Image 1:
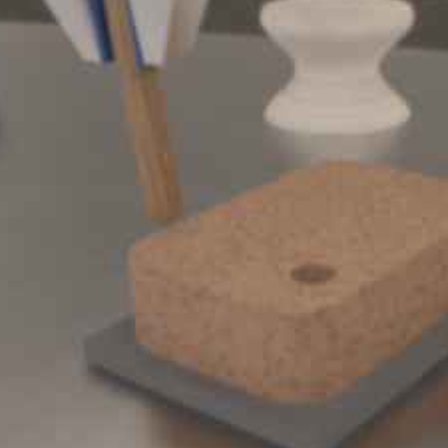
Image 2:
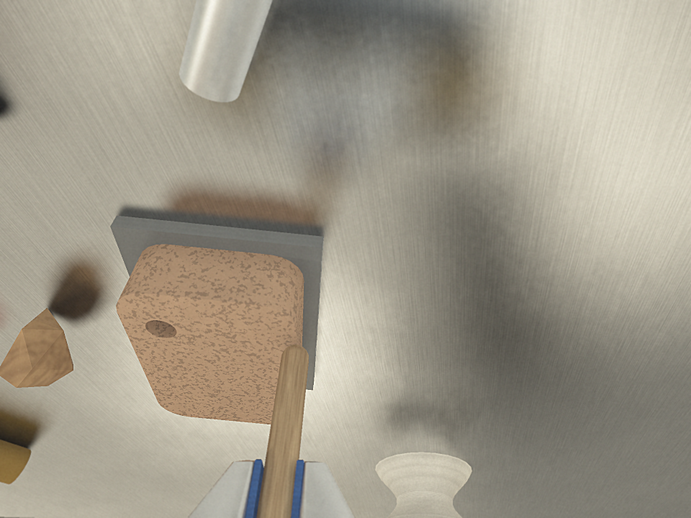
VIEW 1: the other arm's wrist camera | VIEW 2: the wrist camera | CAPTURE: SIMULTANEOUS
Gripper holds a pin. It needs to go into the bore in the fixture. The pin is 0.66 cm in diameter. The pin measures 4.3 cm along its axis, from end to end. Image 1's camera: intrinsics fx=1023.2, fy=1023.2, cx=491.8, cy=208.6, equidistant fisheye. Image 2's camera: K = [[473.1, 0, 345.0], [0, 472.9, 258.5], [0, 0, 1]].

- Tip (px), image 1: [167, 221]
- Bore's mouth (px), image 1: [313, 273]
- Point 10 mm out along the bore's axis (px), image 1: [311, 214]
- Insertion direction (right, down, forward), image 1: [-0.04, 0.93, 0.36]
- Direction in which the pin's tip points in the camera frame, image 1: [0.05, 0.89, 0.45]
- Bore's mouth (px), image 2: [161, 329]
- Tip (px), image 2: [296, 348]
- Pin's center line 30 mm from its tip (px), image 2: [281, 467]
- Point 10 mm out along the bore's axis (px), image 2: [146, 365]
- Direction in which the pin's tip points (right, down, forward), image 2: [0.02, -0.63, 0.77]
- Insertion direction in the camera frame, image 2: [0.06, -0.73, 0.68]
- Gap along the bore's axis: 0.8 mm
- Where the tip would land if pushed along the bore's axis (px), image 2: [296, 345]
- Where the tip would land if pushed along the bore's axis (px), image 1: [168, 226]
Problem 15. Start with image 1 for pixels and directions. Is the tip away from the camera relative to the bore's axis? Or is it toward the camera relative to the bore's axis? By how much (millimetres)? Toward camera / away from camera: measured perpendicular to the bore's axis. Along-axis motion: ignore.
Away, 23.3 mm
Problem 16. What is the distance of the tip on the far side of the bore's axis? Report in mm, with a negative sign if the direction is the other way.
+23.3
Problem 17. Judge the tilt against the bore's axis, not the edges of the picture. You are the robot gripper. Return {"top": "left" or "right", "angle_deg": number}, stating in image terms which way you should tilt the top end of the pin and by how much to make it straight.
{"top": "right", "angle_deg": 7}
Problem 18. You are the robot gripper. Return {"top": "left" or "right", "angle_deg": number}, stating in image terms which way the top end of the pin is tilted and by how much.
{"top": "left", "angle_deg": 7}
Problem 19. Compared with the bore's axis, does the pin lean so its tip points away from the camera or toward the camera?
Away
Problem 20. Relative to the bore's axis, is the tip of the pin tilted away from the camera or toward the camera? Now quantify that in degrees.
Away, 4°
